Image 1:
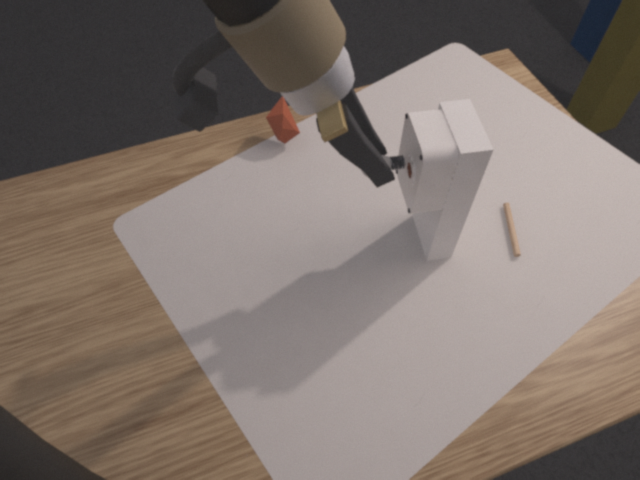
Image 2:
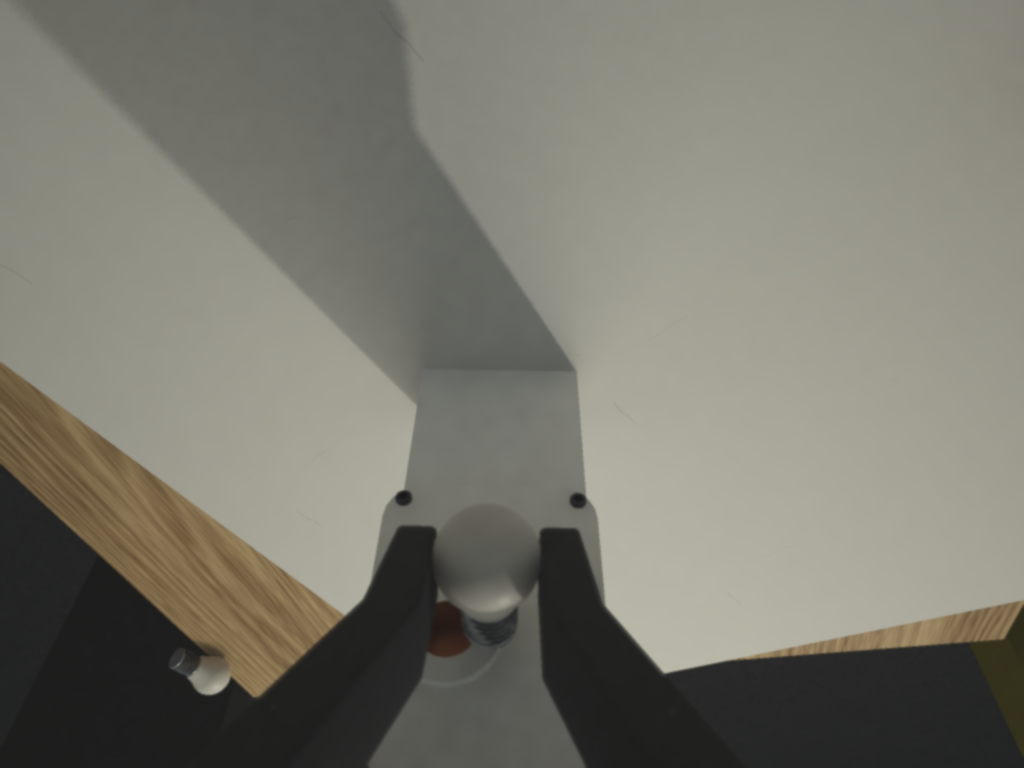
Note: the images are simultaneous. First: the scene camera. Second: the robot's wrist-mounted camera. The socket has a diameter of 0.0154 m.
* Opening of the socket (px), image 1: [409, 170]
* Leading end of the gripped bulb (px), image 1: [403, 161]
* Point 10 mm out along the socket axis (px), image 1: [399, 171]
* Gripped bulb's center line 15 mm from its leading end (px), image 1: [388, 163]
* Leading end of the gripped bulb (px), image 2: [490, 624]
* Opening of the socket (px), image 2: [447, 628]
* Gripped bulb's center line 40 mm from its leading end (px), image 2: [485, 529]
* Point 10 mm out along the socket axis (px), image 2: [444, 607]
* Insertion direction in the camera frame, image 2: [-0.01, 0.72, 0.69]
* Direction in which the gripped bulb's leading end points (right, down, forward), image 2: [0.00, 0.72, 0.69]
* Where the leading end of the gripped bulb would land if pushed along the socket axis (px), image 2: [490, 630]
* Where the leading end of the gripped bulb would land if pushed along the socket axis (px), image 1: [406, 161]
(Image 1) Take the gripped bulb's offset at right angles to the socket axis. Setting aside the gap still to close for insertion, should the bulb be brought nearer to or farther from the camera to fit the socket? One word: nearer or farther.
nearer
